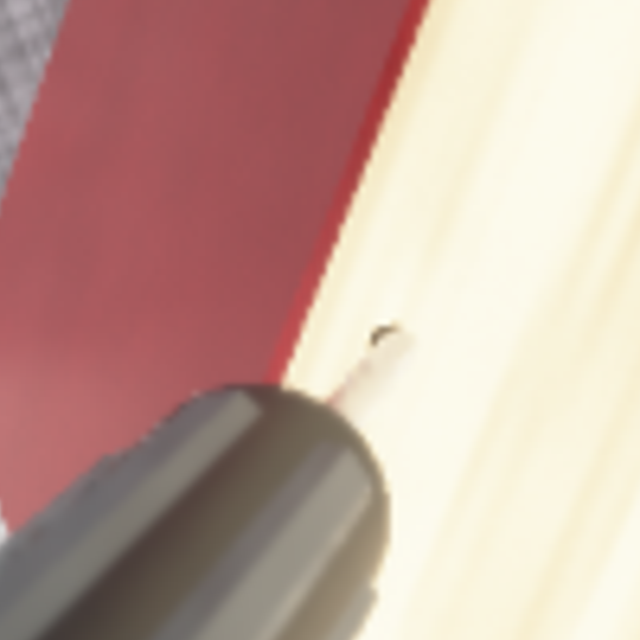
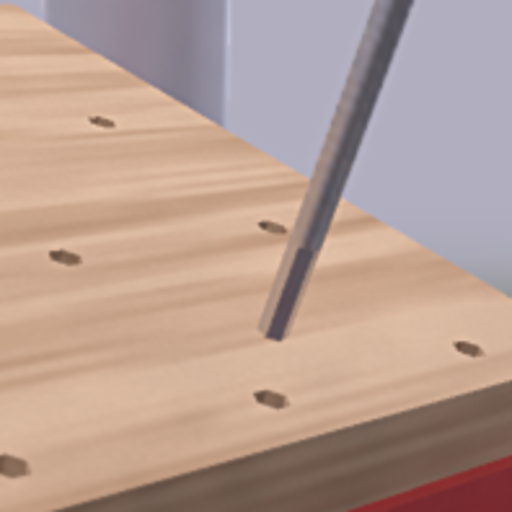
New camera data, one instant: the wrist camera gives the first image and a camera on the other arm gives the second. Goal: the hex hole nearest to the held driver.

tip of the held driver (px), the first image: (400, 346)
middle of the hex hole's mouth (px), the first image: (390, 345)
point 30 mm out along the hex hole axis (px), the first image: (362, 443)
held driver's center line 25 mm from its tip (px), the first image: (344, 412)
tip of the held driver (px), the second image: (272, 334)
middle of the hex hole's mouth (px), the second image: (271, 399)
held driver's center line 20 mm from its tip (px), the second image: (342, 142)
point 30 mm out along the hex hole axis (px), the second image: (355, 101)
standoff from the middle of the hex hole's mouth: 7.0 mm
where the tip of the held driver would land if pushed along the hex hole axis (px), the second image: (254, 399)
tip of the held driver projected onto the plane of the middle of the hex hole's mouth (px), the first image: (406, 326)
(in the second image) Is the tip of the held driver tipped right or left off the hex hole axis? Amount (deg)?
4° left
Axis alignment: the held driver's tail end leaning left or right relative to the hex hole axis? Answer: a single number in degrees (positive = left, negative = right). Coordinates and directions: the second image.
-4
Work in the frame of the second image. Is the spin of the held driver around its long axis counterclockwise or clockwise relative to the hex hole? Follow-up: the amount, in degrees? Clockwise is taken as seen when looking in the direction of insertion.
Hard to tell from this view: probably between 13° clockwise and 24° counterclockwise. I'd look again from closer, or from another side.
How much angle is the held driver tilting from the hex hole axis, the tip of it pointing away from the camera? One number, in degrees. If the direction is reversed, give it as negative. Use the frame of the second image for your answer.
+4
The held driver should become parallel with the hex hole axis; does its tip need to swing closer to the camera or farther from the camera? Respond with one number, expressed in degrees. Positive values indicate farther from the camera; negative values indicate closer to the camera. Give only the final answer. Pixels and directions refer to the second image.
-4
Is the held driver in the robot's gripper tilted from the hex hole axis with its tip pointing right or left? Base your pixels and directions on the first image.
right
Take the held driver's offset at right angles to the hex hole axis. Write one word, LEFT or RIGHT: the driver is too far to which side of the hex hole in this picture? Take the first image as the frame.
RIGHT
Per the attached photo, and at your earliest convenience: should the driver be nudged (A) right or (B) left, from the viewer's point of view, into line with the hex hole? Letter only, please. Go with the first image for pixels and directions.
B
